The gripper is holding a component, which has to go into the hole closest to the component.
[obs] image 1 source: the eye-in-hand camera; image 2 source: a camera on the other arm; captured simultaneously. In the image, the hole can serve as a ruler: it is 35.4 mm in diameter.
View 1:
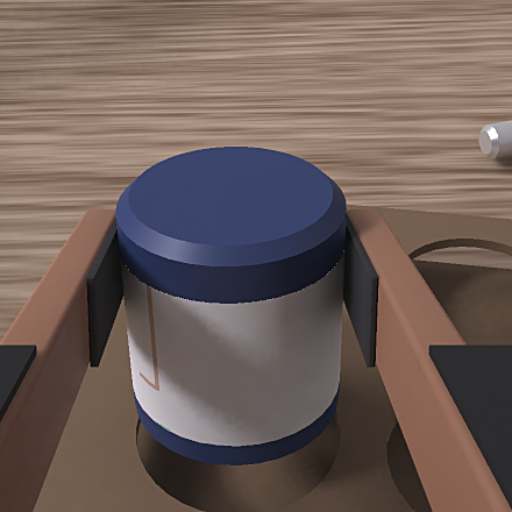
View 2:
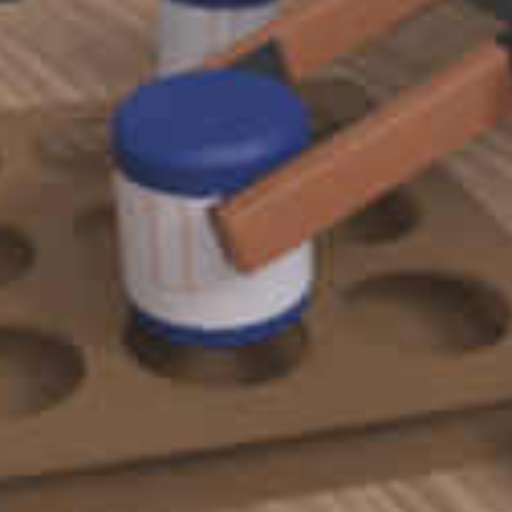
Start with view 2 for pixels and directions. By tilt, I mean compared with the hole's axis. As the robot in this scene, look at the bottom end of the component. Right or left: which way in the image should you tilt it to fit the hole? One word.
left

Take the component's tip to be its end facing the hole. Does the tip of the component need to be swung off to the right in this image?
No.

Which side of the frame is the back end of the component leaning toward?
Left

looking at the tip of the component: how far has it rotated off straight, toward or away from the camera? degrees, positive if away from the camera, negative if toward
+4°
